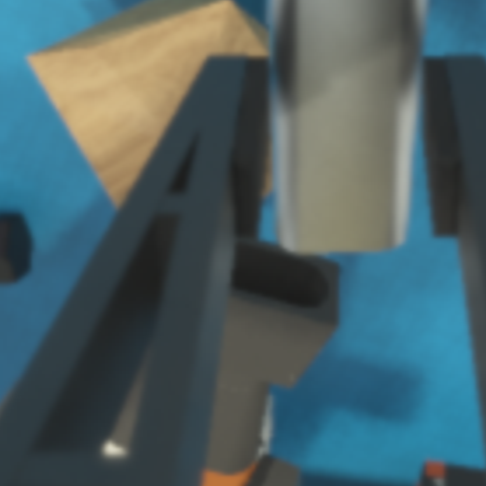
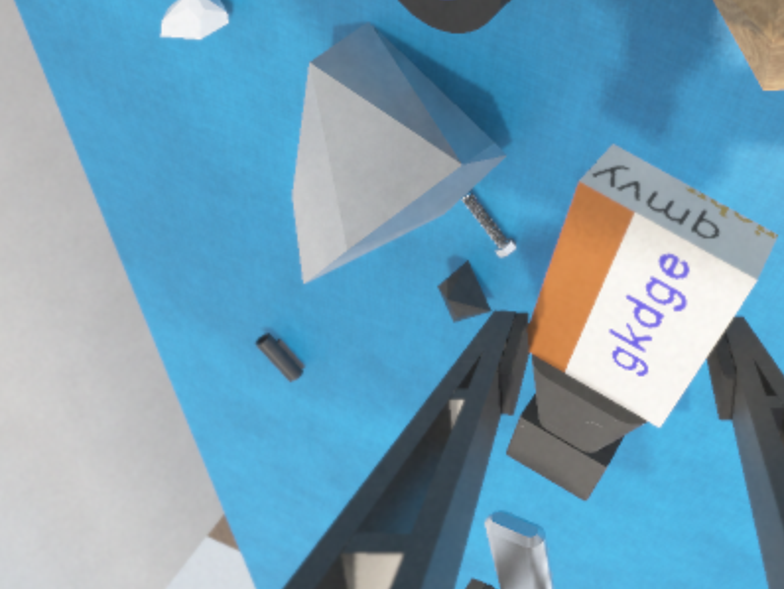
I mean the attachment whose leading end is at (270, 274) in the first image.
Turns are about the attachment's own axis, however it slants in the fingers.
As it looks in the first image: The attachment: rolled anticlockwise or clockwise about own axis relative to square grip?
anticlockwise
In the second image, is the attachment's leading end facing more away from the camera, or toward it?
away
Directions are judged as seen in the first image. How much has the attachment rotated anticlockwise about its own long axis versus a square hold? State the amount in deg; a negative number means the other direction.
23
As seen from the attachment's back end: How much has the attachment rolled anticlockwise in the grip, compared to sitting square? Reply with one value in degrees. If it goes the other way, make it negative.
-23
